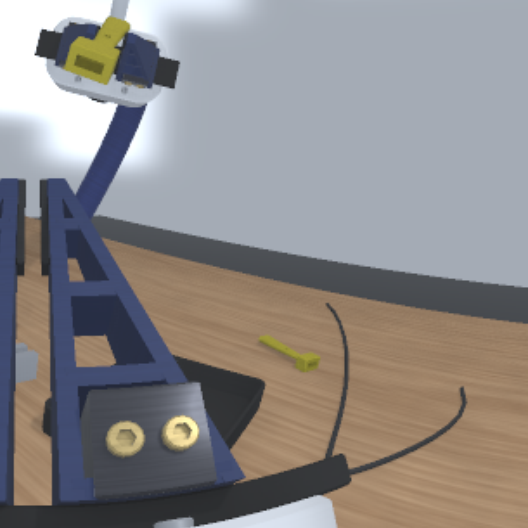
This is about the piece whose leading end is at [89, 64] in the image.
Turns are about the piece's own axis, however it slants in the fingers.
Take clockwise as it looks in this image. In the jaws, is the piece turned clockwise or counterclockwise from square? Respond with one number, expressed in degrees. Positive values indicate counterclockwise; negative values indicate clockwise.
-5
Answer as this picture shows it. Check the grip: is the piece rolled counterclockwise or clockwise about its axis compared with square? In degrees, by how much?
5° clockwise
